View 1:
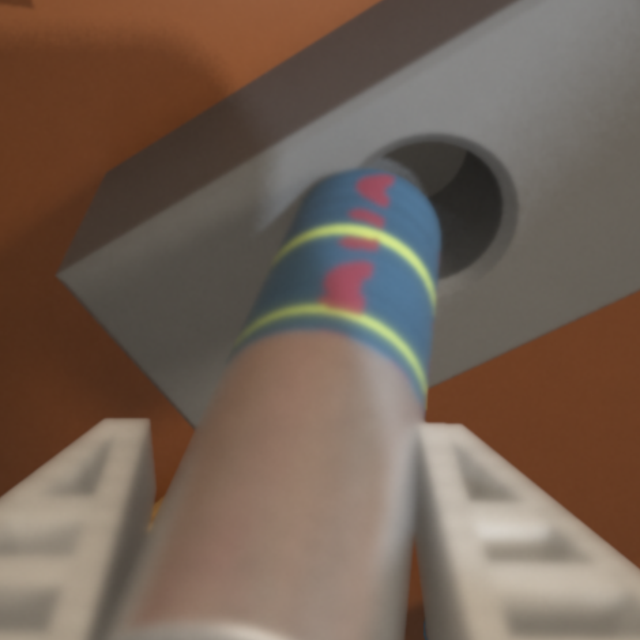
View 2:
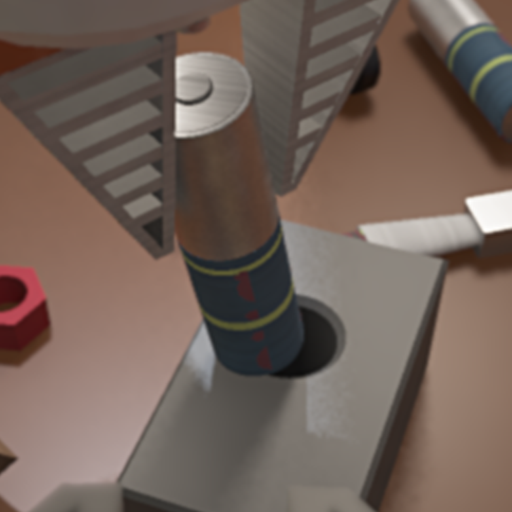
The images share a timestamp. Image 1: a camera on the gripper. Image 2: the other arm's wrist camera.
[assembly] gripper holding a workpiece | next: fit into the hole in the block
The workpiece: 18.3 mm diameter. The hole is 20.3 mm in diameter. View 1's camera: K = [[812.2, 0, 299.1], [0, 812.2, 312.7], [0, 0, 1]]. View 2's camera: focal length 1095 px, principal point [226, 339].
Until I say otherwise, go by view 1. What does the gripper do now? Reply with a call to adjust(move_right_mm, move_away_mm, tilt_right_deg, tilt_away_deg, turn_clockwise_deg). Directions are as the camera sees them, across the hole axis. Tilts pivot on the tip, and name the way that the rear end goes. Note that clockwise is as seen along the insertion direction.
adjust(7.7, 2.2, 10, 4, 0)
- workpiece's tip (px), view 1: [366, 237]
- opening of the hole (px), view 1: [426, 221]
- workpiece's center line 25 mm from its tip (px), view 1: [336, 348]
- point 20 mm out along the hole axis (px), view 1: [451, 303]
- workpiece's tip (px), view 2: [257, 338]
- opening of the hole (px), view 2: [288, 335]
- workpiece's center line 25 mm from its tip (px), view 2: [236, 259]
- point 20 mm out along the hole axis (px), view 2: [291, 265]
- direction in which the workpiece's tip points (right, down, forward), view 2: [0.17, 0.57, 0.80]
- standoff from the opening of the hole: 4 mm
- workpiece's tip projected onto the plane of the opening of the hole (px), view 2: [257, 353]
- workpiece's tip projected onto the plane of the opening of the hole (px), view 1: [363, 221]

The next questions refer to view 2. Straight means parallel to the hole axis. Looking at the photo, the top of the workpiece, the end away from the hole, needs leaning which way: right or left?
right

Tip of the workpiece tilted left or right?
Right
